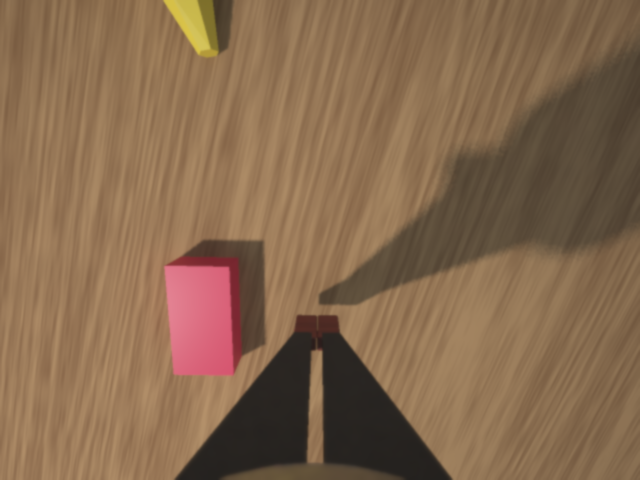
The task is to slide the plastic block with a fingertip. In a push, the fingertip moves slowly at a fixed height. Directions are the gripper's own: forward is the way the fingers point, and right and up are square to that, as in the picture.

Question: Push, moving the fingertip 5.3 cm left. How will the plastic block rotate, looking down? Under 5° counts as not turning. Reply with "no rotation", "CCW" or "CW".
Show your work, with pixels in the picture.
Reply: The push goes from [317, 320] to [217, 318].
In the picture, it goes mostly left.
The center of mass is at [206, 315]. Projected to the push's height, it's at [203, 318].
The push's line passes through the center of mass.
Pushing left, through the center of mass, slides it with almost no turn.
Answer: no rotation
